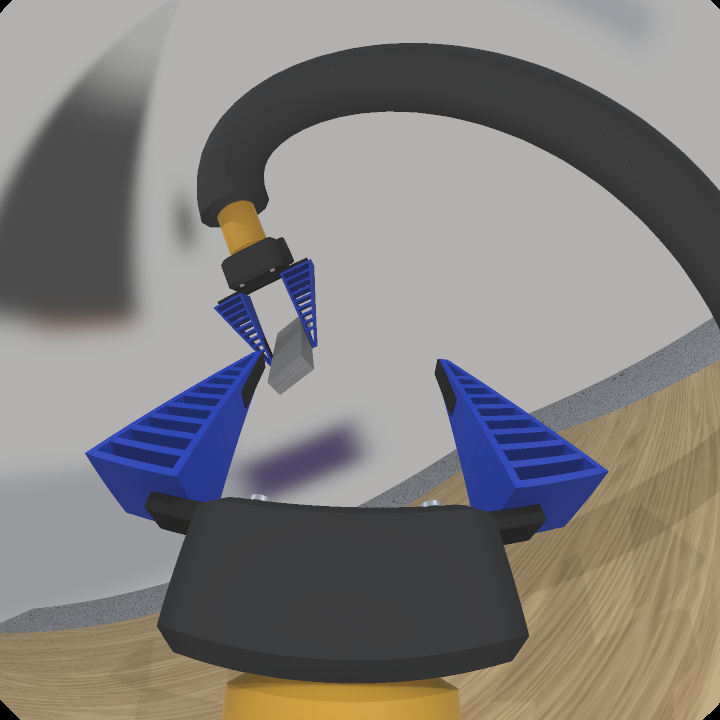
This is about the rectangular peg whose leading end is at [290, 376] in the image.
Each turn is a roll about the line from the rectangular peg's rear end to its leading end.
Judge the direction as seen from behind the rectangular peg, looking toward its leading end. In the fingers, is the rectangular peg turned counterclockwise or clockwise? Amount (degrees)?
Clockwise, 14.2 deg
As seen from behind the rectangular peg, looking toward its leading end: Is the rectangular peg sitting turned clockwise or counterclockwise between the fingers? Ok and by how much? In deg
Clockwise, 14.2 deg
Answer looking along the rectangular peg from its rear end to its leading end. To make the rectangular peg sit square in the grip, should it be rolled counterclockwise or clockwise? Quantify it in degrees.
Counterclockwise, 14.2 deg
